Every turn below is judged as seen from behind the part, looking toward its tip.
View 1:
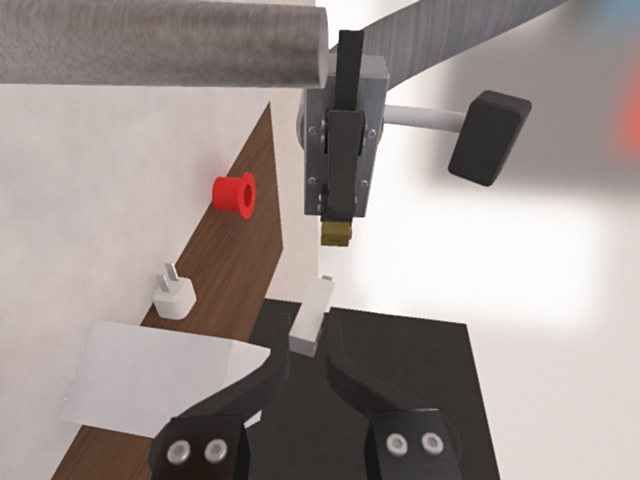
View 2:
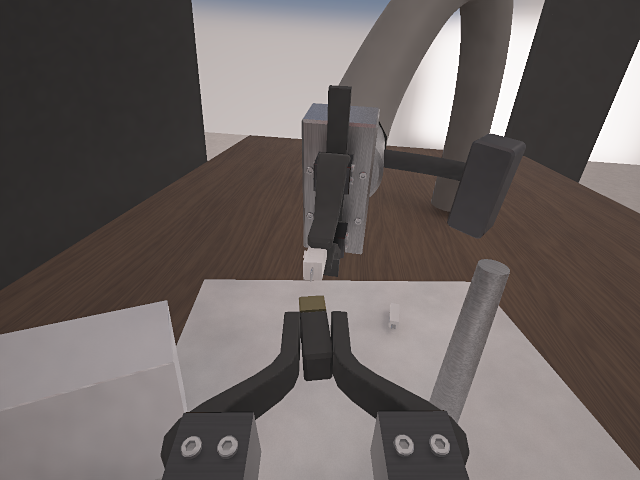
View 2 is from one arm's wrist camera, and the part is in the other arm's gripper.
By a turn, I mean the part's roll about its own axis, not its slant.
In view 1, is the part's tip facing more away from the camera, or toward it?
Away
